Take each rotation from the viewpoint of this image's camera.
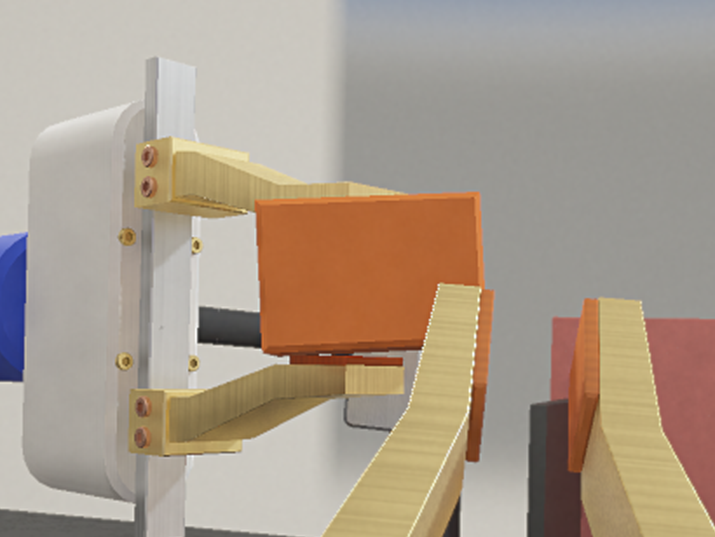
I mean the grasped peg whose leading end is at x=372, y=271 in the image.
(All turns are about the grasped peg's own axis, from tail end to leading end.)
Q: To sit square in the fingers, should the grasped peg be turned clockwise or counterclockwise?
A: clockwise

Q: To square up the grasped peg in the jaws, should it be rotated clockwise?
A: yes
